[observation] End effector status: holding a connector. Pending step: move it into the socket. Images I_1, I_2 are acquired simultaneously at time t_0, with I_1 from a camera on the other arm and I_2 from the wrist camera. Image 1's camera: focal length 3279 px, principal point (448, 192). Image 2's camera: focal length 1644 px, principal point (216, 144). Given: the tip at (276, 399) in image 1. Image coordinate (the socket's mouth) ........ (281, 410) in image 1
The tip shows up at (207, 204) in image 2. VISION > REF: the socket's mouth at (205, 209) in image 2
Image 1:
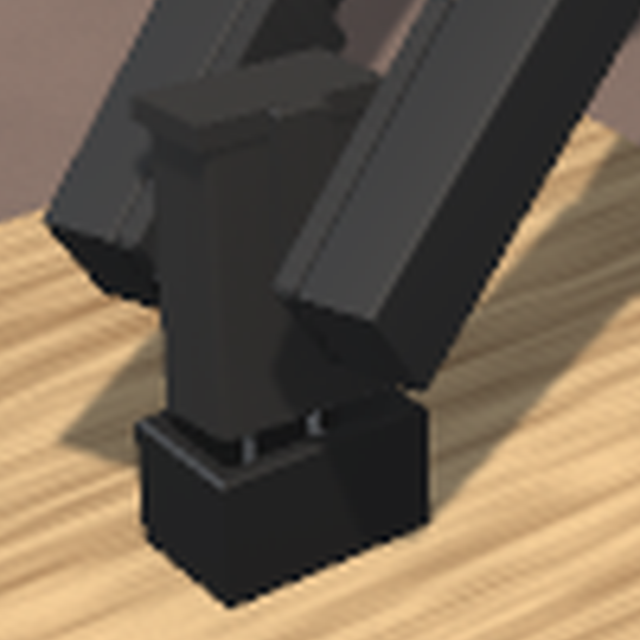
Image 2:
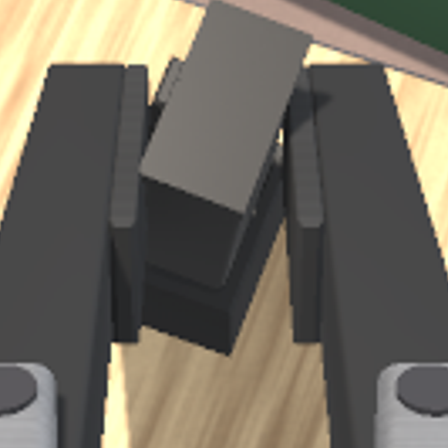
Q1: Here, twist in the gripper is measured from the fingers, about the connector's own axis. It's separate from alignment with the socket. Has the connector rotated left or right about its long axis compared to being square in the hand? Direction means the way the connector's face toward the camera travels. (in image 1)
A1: Left
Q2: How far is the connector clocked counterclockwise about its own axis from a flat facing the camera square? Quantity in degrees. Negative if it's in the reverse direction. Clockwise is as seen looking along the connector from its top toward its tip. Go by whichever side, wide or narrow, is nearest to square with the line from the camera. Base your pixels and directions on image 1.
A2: 32
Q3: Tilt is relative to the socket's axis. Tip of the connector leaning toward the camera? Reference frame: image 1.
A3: Yes
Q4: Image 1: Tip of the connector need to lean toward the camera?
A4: No
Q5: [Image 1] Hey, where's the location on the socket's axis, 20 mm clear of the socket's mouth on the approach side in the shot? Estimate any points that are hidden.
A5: (268, 175)
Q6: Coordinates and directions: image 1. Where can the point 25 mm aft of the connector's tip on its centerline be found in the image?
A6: (260, 86)
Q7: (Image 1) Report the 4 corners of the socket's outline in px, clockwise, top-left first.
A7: (161, 419), (331, 354), (399, 401), (227, 470)
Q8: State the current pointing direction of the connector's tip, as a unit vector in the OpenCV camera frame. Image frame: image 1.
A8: [0.03, 0.93, 0.36]
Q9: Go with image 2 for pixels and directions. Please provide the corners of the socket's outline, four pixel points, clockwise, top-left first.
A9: (190, 125), (277, 155), (221, 297), (130, 265)
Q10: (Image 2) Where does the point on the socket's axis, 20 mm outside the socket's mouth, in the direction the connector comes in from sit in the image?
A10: (203, 111)
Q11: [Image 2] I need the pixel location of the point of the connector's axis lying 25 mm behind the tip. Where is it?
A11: (227, 102)
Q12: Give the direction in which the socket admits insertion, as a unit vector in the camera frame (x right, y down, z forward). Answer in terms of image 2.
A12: [0.00, 0.45, 0.89]
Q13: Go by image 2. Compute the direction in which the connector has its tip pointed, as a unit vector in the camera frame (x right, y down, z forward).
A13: [-0.07, 0.36, 0.93]
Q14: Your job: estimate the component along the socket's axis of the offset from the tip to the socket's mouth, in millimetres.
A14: 0.9 mm
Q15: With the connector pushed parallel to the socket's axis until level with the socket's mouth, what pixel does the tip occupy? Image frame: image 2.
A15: (207, 208)
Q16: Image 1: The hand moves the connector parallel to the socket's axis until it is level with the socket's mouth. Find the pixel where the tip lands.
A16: (277, 410)
